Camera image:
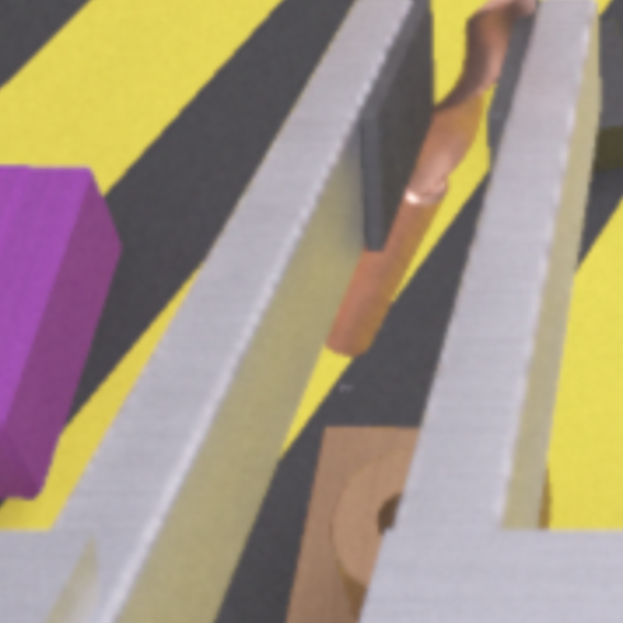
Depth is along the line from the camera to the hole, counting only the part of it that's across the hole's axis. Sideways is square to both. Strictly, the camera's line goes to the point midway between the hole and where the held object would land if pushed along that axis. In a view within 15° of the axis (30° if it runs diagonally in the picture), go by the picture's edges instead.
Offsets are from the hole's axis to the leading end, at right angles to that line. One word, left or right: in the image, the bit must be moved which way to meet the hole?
right
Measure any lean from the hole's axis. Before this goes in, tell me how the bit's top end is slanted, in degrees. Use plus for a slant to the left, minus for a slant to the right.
-23°
